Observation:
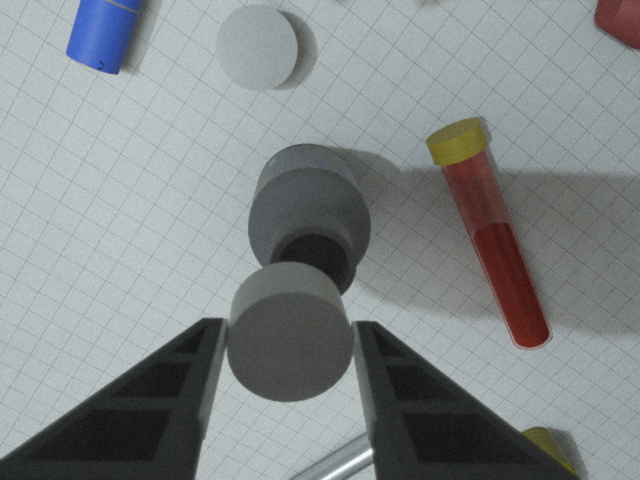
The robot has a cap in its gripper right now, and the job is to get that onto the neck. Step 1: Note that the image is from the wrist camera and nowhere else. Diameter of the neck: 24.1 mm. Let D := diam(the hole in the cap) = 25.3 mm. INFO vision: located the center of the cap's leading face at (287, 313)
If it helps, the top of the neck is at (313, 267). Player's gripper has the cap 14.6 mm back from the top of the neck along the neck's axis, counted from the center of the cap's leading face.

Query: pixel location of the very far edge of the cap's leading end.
(289, 360)
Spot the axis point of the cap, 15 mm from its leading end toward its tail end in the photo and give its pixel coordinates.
(290, 345)
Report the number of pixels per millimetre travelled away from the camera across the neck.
3.3
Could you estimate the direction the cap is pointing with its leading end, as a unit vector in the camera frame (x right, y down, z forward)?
[-0.10, -0.35, 0.93]
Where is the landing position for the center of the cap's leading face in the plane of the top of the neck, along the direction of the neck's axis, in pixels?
(287, 287)
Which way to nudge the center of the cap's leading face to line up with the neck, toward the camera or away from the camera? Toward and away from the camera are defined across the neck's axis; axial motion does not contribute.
toward
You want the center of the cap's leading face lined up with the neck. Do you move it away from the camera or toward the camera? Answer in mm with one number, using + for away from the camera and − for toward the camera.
-5.7
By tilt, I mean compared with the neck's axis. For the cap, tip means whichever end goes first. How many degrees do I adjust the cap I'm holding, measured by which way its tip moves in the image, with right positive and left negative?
3°
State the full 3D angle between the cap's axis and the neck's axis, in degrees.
3 degrees
